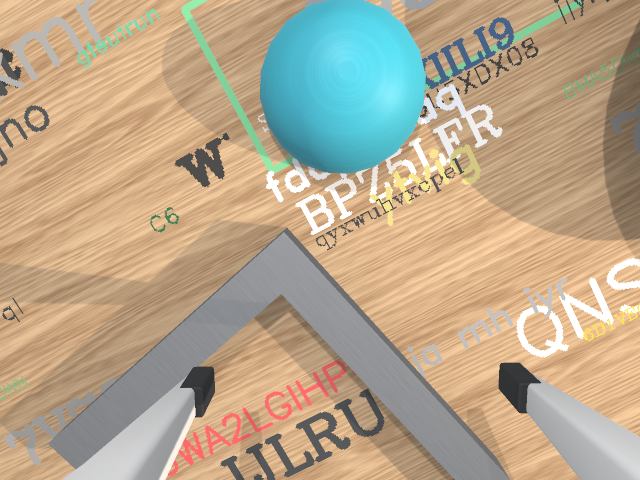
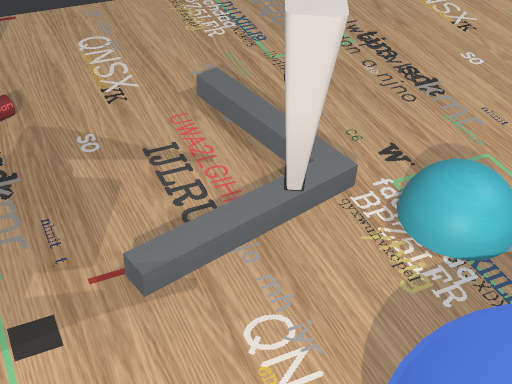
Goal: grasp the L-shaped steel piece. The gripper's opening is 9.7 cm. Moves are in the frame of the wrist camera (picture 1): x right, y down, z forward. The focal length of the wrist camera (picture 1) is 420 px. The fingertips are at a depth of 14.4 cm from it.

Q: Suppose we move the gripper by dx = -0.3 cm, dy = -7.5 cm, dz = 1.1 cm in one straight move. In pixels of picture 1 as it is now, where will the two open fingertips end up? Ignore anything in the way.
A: (215, 166) and (478, 162)

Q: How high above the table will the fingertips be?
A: 3.9 cm

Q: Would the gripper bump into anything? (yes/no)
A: no

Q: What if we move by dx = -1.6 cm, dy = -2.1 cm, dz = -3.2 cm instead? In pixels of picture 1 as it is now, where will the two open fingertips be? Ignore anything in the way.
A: (123, 339) and (486, 334)

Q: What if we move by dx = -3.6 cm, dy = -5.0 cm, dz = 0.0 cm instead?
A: (109, 235) and (392, 231)

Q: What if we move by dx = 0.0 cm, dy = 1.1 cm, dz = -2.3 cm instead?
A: (194, 444) and (532, 440)
